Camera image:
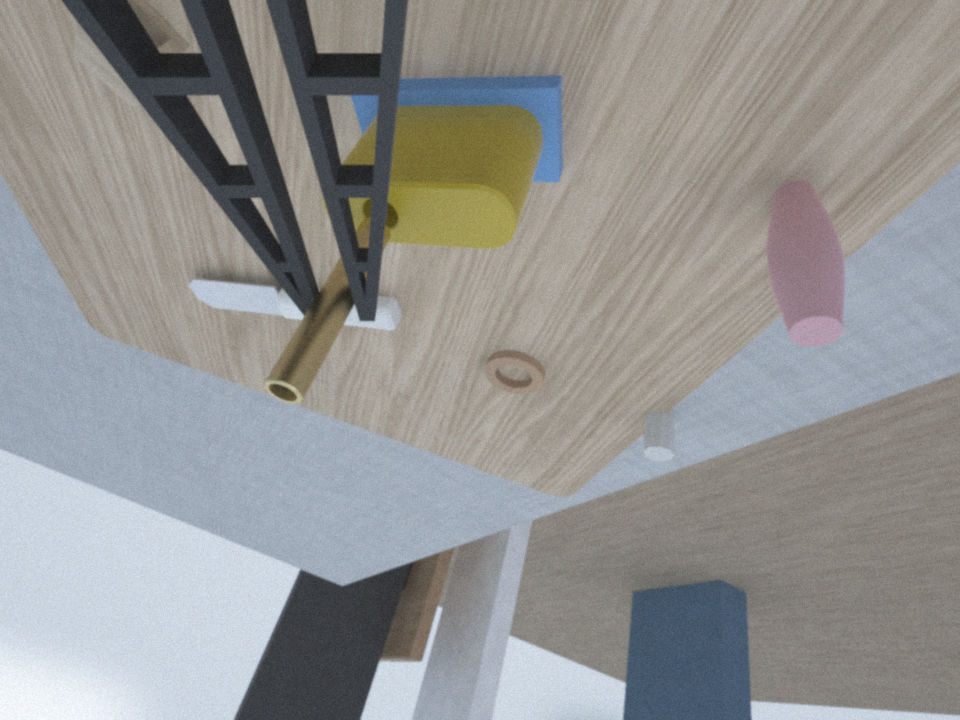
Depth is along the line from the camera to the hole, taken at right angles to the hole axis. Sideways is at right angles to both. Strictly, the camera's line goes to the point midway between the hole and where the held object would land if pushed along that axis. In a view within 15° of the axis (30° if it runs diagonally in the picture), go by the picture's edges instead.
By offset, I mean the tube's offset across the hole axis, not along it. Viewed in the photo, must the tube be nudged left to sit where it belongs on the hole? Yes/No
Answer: Yes
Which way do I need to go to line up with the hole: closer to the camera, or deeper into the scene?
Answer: Closer to the camera.
